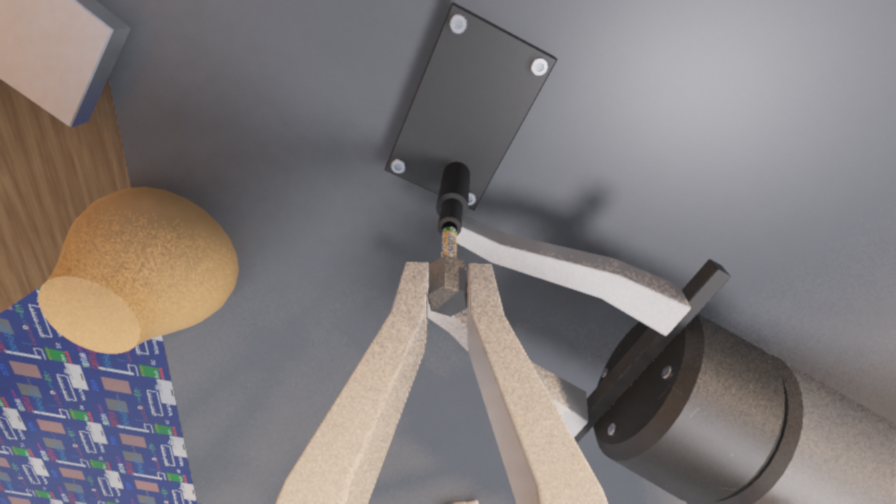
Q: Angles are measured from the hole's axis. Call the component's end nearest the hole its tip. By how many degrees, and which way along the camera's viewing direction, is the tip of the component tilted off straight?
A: 5.8° toward the camera
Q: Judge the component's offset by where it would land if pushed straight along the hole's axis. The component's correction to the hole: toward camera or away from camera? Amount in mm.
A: Toward camera, 1.2 mm.
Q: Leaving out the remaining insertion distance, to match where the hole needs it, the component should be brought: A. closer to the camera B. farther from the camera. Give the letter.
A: A
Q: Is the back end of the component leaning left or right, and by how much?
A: Right, 3.4°
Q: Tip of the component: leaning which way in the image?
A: Left
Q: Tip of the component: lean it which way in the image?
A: Right
